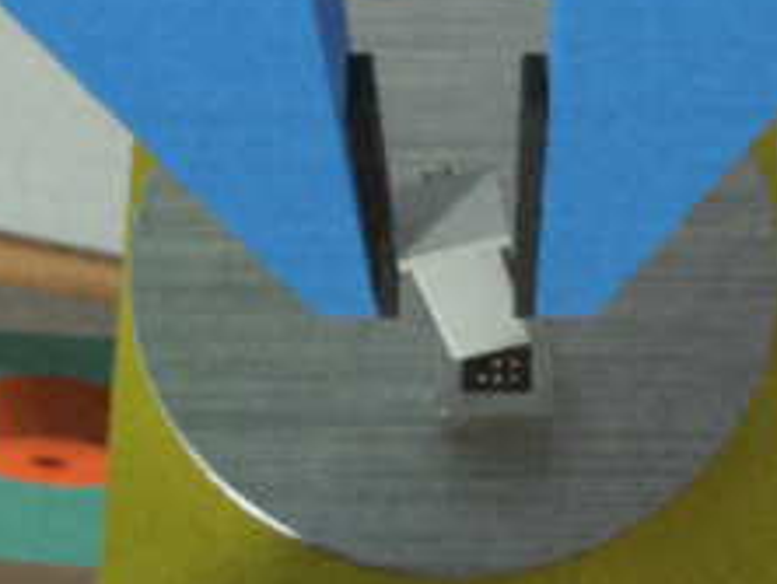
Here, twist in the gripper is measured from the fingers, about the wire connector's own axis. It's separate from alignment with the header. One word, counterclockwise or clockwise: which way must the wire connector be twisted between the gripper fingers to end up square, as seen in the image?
clockwise
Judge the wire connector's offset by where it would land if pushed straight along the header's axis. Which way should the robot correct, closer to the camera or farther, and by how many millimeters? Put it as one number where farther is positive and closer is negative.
+5 mm
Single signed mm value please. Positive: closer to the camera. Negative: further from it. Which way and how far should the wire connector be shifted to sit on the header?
-5
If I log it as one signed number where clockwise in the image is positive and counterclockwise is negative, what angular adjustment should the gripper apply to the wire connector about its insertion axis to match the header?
11°
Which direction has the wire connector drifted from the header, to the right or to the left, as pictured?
It has drifted to the left.
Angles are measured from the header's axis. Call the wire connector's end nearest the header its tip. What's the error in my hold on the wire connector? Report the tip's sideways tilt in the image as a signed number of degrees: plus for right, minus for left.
9°
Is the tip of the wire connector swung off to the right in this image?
Yes.
